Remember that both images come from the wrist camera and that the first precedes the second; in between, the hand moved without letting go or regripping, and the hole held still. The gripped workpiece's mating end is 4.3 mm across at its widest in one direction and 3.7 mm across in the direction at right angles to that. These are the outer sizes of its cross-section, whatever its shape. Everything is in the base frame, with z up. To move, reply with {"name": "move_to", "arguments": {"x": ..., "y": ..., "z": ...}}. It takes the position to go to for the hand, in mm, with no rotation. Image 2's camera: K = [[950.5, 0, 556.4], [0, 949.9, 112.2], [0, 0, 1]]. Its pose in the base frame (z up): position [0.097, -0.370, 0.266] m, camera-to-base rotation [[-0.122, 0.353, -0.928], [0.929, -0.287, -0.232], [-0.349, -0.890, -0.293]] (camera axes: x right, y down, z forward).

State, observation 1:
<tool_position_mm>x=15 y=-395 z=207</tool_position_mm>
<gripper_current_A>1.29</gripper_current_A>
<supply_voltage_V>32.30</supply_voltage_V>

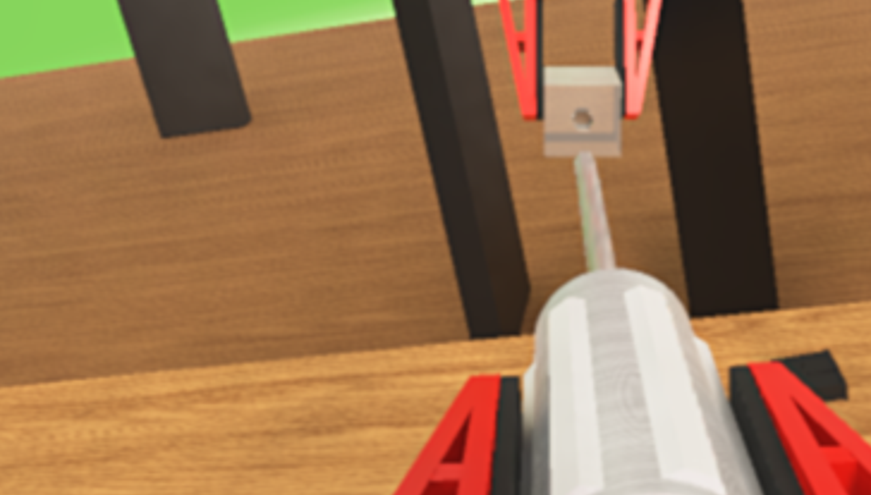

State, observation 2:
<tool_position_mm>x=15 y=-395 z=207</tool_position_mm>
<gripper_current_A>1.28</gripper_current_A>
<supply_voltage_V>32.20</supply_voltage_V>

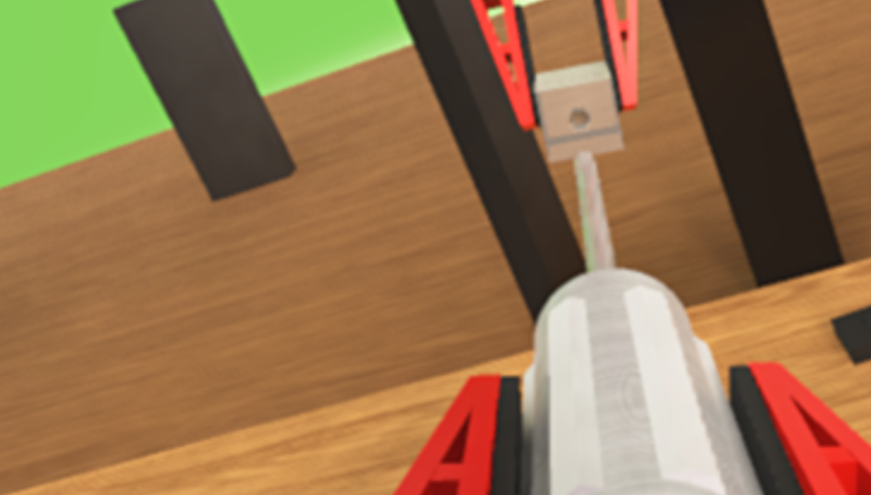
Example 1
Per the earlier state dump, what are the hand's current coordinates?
x=15 y=-395 z=207
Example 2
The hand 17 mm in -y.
{"name": "move_to", "arguments": {"x": 15, "y": -412, "z": 207}}
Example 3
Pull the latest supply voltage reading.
32.20 V
